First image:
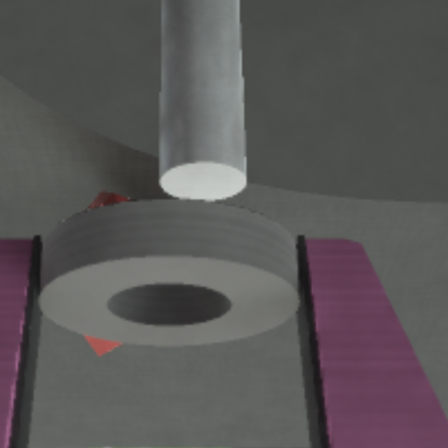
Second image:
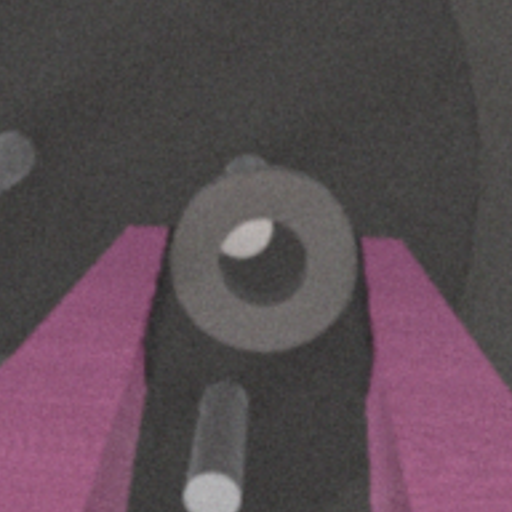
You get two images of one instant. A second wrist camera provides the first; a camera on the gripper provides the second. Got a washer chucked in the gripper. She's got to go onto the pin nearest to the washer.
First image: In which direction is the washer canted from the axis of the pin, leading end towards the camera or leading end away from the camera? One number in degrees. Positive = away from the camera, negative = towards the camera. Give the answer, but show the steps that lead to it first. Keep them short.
If it were straight, the washer would be seen about 68° from end-on
It's seen about 68° from end-on
Its back end leans 68 - 68 = 0°
Answer: 0
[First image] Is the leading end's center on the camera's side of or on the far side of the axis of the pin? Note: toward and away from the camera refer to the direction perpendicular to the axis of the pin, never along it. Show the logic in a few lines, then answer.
The first image: leading end at [169, 250], pin at [203, 182]
The second image: leading end at [264, 253], pin at [240, 227]
Let g be the gap along the axis, d the offset away from the first image's camera, and s the offset to the right in the first image
s ≈ -3.9 mm
In the first image it looks 7.4 mm out along the axis: 0.9 g + 0.44 d + 0.01 s = 7.4
In the second image it looks 3.3 mm out along the axis: 0.23 g - 0.97 d + 0.12 s = 3.3
Solving: g = 9.1 mm, d = -1.7 mm
Answer: camera's side
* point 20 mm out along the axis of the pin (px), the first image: [206, 354]
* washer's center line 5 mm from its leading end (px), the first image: [169, 295]
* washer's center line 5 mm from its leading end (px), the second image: [263, 261]
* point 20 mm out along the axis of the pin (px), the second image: [236, 259]
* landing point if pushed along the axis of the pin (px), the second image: [264, 238]
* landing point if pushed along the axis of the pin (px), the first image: [169, 175]
